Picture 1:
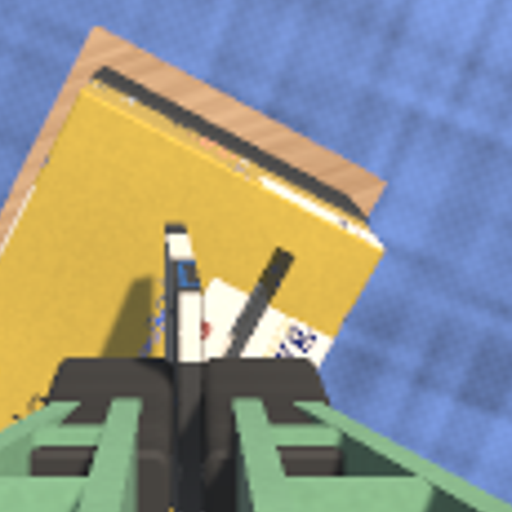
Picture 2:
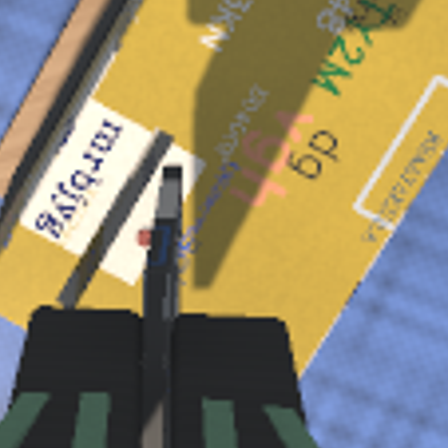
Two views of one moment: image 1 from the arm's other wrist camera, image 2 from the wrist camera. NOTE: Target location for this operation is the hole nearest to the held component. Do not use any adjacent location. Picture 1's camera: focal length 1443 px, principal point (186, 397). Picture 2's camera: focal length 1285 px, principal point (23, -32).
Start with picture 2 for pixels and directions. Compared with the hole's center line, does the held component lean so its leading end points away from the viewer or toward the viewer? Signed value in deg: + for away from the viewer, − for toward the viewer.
1.8
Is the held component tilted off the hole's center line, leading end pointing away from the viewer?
yes
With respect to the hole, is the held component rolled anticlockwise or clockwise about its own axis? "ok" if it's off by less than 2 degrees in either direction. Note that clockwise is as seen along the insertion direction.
anticlockwise
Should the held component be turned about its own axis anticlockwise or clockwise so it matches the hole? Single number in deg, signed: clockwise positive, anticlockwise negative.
27.9
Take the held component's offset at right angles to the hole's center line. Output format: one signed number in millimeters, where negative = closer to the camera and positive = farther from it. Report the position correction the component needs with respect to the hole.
-3
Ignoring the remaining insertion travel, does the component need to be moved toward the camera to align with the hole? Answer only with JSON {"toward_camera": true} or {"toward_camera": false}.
{"toward_camera": true}
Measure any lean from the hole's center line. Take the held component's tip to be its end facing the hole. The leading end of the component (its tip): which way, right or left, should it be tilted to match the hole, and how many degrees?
Left, 3.2°
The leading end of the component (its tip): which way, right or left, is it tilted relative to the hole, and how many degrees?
Right, 3.2°
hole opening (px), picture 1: (234, 345)
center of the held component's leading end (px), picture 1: (174, 333)
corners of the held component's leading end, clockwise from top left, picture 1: (164, 223), (184, 222), (184, 439), (165, 439)
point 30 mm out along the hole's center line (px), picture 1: (242, 420)
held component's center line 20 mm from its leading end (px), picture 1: (183, 387)
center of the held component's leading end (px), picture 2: (170, 270)
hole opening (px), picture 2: (114, 220)
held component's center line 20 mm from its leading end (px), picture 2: (160, 346)
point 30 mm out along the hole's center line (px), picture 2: (102, 337)
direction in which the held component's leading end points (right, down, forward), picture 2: [0.16, -0.13, 0.98]
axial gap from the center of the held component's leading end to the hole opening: 7 mm
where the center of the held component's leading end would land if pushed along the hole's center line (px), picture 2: (170, 247)
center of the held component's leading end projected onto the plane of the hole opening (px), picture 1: (175, 320)
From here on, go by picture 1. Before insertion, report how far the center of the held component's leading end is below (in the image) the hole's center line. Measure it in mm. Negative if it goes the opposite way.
-3
